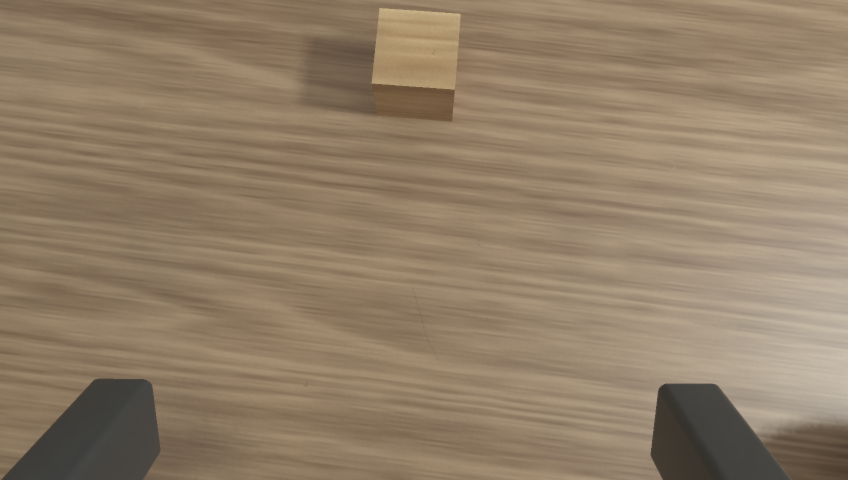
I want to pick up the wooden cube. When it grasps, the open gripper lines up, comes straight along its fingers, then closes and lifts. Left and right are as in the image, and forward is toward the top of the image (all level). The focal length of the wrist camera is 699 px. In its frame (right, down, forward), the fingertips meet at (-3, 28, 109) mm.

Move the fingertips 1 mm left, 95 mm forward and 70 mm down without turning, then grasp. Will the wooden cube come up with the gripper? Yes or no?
Yes

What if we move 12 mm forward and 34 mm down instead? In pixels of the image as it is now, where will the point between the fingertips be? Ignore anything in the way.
(412, 352)

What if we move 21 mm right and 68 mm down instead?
(498, 409)

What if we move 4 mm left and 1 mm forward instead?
(381, 412)

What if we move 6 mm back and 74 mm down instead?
(413, 433)

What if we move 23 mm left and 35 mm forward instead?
(265, 200)

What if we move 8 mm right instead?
(453, 419)
